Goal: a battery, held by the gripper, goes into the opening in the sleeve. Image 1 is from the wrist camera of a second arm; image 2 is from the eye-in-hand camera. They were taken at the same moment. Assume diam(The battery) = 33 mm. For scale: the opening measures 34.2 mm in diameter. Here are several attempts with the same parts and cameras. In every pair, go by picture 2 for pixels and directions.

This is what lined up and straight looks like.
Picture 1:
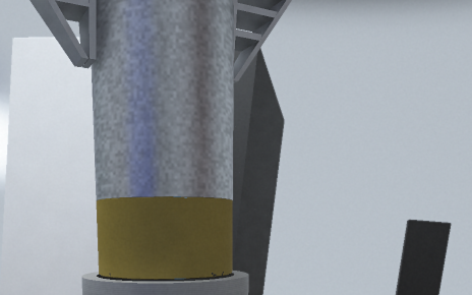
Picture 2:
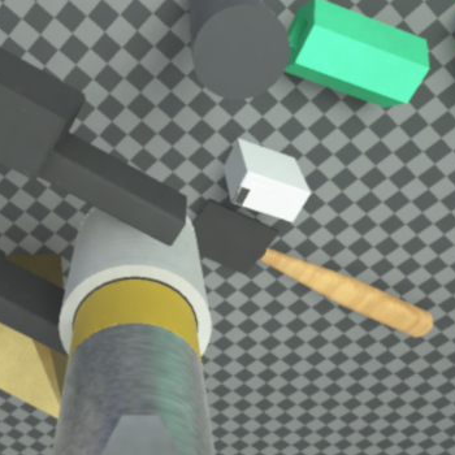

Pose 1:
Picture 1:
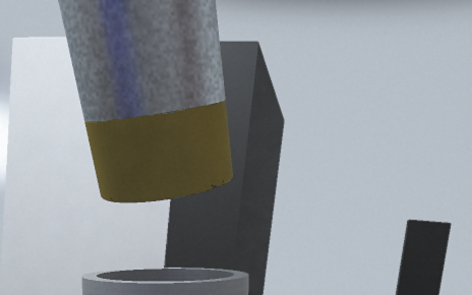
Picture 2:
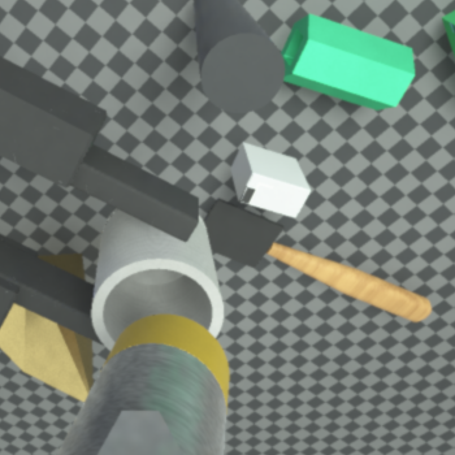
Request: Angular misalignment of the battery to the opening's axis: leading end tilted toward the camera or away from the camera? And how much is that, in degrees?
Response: away, 14.5°
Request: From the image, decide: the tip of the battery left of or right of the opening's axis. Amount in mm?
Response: right, 2.4 mm
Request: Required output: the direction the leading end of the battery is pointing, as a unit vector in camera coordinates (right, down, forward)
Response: [0.20, -0.17, 0.97]
